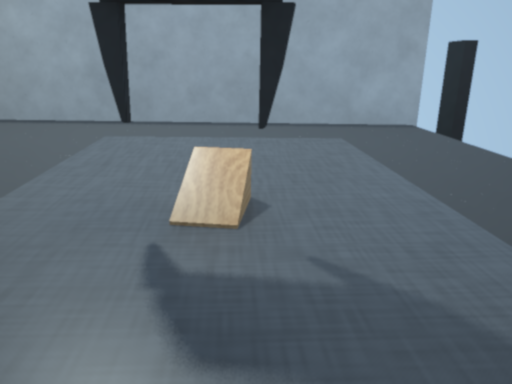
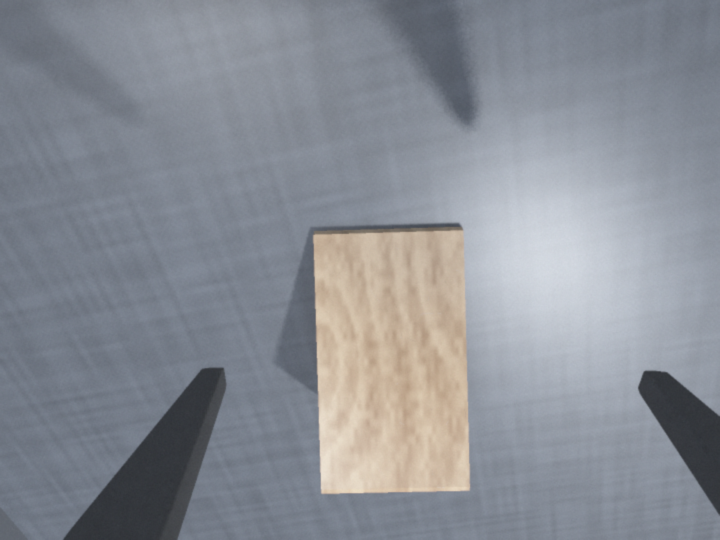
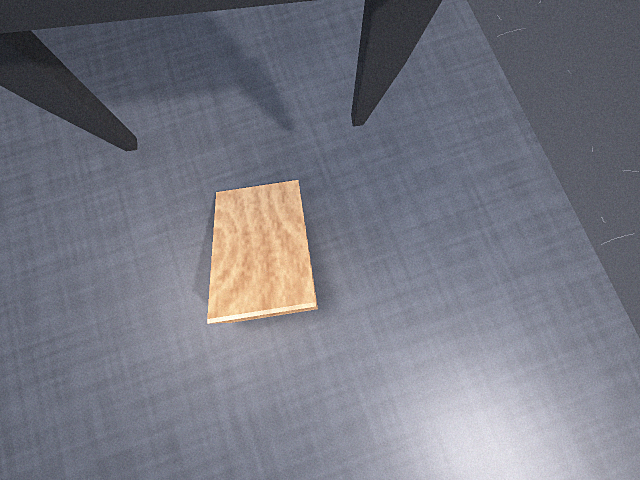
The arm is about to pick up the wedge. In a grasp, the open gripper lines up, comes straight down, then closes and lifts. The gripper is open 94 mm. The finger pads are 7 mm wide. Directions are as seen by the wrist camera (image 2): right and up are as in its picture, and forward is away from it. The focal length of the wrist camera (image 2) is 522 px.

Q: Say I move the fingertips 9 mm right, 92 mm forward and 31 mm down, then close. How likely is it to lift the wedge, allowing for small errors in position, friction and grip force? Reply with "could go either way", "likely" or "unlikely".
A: likely
